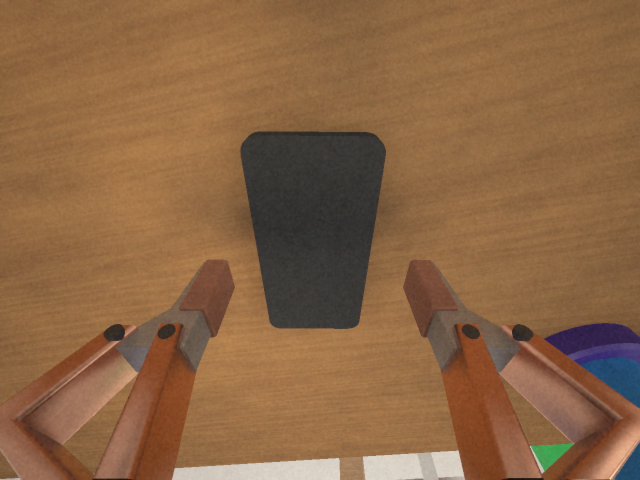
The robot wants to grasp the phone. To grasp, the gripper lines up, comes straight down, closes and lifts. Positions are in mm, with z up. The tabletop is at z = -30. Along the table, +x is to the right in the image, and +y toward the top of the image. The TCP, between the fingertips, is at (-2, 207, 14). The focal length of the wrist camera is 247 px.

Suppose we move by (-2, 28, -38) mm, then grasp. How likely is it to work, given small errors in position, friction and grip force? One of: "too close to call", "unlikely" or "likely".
likely
